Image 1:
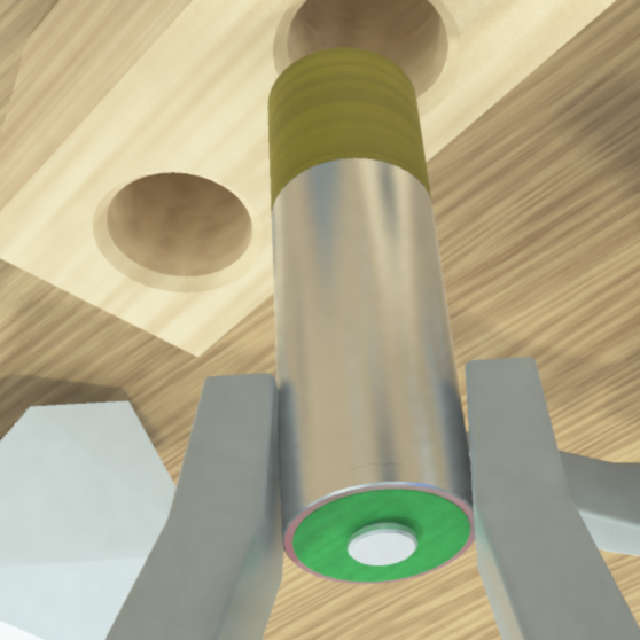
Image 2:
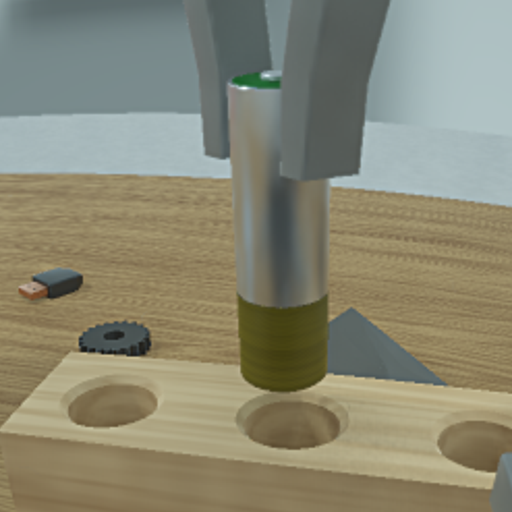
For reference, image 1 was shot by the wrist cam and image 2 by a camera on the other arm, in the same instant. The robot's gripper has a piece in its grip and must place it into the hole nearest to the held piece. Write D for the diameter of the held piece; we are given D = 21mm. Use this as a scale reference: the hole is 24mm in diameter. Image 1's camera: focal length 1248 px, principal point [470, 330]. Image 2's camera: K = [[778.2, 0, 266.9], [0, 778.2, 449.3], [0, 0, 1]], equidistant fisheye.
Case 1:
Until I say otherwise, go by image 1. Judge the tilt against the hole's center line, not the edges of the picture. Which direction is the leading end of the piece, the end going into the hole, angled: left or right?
left
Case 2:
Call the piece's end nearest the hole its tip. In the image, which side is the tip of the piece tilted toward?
Left
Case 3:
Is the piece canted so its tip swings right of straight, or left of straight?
Left
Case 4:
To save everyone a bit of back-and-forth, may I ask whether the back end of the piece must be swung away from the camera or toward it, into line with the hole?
Toward
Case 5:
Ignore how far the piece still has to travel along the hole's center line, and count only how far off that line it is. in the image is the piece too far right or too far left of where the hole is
too far left
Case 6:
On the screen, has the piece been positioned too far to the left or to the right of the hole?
It has been positioned too far to the left.
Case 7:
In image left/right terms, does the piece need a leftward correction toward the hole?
No
